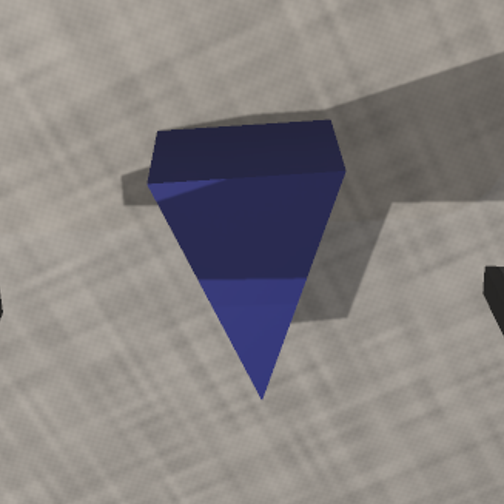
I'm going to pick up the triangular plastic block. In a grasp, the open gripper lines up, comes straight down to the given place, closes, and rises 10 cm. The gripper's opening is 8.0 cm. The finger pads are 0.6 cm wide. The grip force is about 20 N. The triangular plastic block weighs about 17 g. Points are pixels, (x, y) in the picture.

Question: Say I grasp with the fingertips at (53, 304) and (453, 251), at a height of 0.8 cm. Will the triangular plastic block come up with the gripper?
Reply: Yes
